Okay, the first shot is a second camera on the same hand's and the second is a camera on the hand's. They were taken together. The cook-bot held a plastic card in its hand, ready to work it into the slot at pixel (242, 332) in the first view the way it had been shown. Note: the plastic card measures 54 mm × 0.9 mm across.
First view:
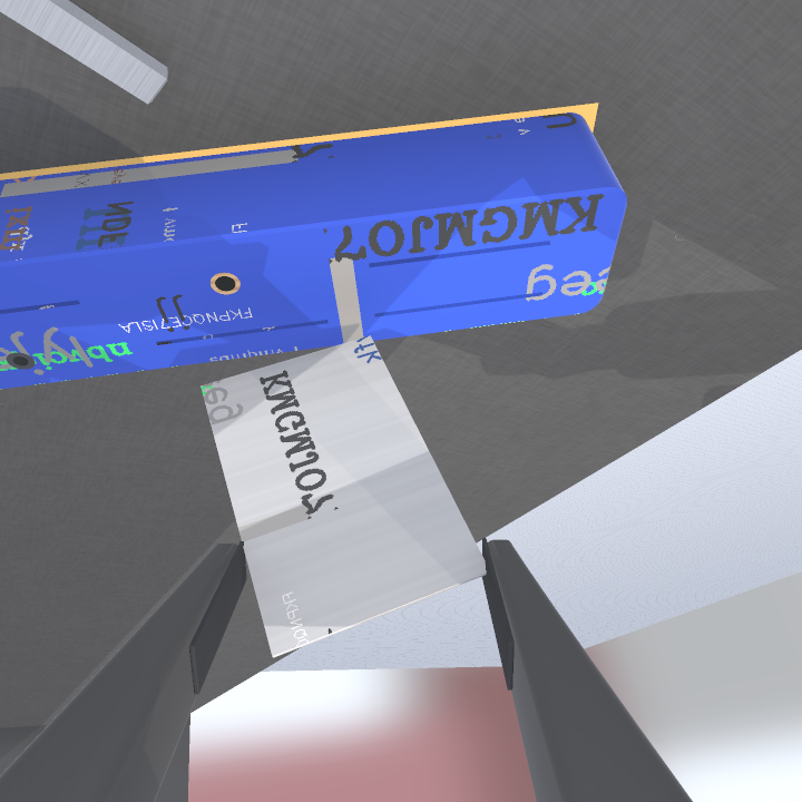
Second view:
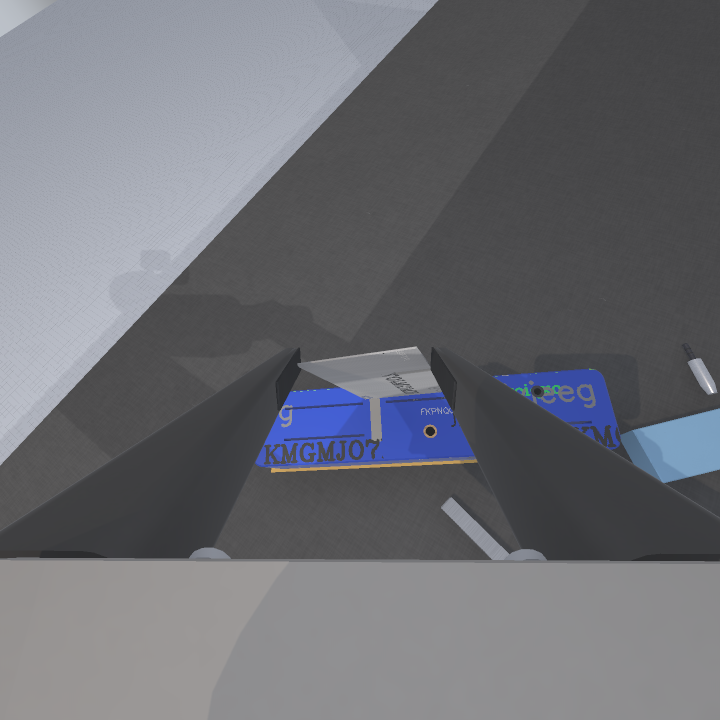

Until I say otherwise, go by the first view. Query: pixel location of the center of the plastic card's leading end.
[287, 360]
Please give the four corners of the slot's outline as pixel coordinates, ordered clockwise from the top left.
[157, 341], [325, 319], [326, 323], [159, 345]
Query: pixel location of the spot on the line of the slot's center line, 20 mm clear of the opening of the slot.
[241, 380]
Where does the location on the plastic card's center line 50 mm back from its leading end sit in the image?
[337, 490]
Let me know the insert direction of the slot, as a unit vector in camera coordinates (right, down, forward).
[-0.13, -0.79, 0.60]
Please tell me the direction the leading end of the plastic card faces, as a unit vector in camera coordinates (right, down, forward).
[-0.36, -0.72, 0.59]
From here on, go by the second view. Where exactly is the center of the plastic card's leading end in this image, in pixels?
[405, 394]
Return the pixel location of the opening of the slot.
[426, 399]
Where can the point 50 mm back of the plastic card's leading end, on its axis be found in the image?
[379, 376]
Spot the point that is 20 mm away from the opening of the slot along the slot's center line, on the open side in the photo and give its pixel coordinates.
[428, 391]
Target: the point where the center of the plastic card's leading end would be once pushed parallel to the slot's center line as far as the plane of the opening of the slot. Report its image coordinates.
[405, 399]
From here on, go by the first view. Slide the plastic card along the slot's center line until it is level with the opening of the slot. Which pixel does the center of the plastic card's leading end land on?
[286, 328]
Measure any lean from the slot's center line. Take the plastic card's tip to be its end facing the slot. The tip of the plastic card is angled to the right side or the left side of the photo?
It is angled to the left side.
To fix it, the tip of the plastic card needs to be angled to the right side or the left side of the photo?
It needs to be angled to the right side.
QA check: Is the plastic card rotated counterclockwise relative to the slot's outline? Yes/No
No
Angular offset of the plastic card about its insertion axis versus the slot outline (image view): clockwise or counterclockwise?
clockwise
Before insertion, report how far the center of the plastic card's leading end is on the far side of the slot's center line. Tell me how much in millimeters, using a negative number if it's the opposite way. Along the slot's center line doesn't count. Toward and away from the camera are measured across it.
-2
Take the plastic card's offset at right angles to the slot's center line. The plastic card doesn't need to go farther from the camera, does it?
Yes, it does.
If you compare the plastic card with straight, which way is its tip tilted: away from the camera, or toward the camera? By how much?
Away from the camera, 4 degrees
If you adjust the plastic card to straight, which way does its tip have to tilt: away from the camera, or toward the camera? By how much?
Toward the camera, 4 degrees
